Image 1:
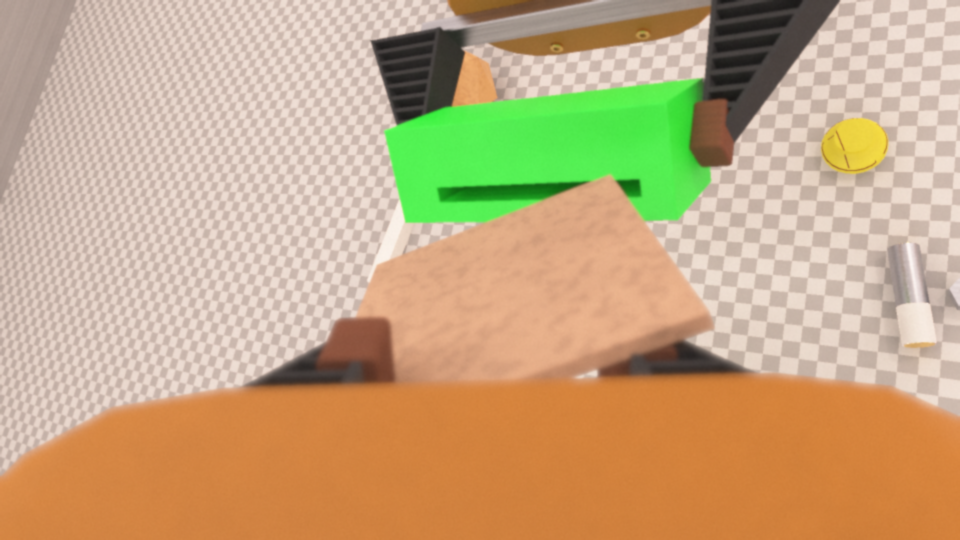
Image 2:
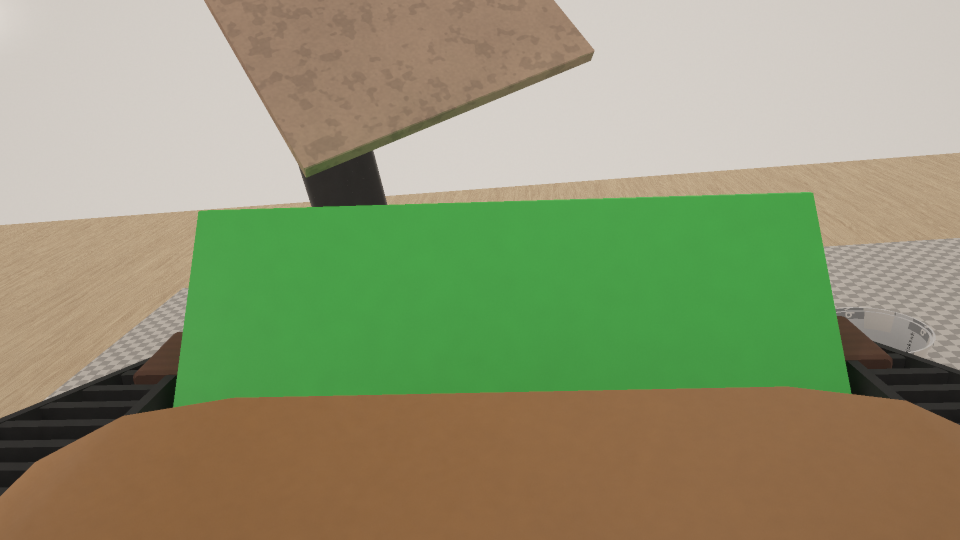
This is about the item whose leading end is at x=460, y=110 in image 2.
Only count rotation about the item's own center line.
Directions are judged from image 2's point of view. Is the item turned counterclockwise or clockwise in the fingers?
Clockwise
